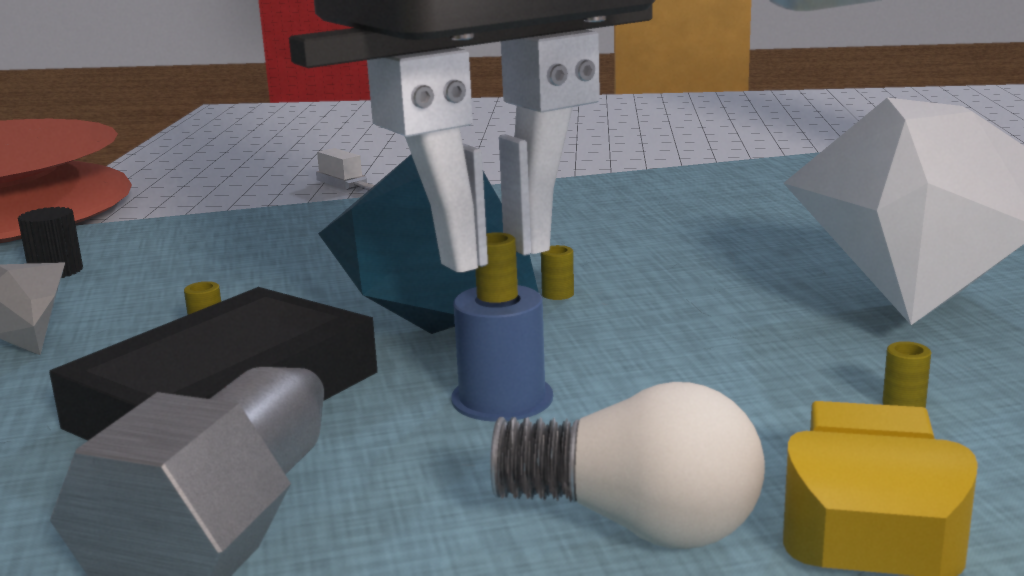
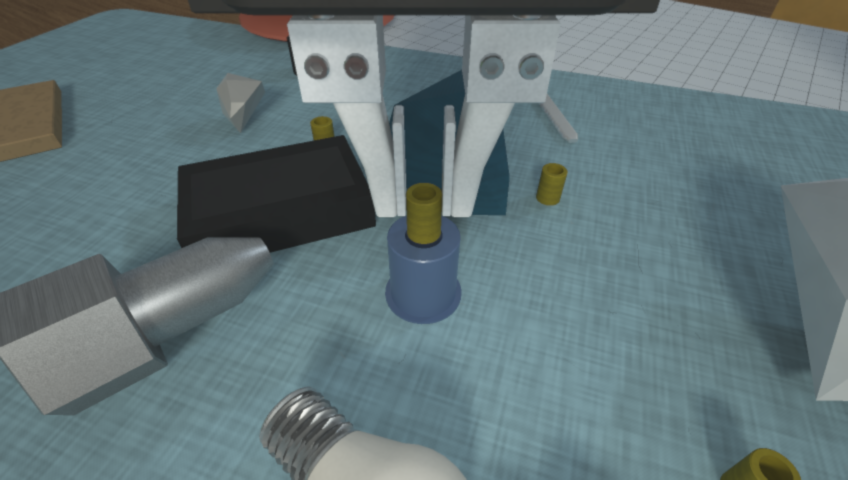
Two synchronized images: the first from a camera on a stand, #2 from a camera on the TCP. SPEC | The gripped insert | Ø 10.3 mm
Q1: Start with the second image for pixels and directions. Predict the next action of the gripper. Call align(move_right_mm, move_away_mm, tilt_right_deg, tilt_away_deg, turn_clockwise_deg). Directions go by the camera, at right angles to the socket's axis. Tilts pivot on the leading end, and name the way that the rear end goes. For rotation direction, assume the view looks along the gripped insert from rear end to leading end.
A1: align(0.0, -0.2, 0, 0, 0)
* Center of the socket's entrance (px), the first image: (497, 299)
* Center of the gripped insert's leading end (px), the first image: (497, 294)
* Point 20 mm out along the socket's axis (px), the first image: (494, 222)
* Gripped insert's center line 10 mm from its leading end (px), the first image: (495, 257)
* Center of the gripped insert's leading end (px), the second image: (423, 232)
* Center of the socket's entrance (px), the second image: (423, 235)
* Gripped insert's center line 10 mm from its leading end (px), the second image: (423, 206)
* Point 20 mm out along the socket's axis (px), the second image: (424, 181)
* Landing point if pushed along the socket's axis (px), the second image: (423, 234)
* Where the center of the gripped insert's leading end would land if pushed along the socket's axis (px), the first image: (497, 298)
